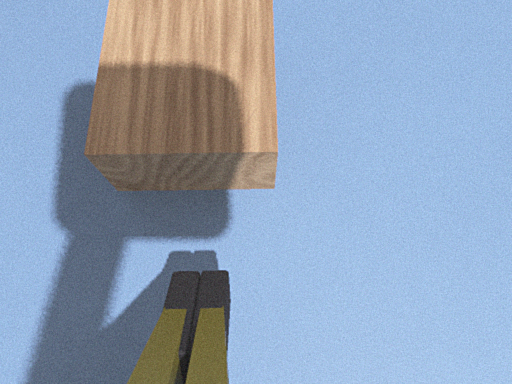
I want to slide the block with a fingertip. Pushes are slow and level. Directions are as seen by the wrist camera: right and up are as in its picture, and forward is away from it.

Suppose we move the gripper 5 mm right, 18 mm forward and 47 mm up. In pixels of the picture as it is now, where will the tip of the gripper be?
[229, 99]

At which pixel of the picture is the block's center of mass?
[193, 96]

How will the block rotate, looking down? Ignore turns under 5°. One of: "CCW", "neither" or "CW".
CCW

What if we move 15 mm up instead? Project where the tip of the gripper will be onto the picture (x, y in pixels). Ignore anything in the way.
[202, 219]

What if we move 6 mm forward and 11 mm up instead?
[205, 235]

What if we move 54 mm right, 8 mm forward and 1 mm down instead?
[425, 282]

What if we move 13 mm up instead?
[202, 231]
